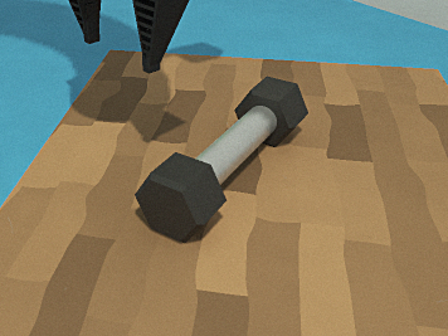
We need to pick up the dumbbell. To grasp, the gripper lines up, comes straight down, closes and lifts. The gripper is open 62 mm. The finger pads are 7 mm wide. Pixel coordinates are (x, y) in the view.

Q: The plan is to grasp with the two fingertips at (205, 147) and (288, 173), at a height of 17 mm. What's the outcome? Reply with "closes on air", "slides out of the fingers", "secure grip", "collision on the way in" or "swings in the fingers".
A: secure grip
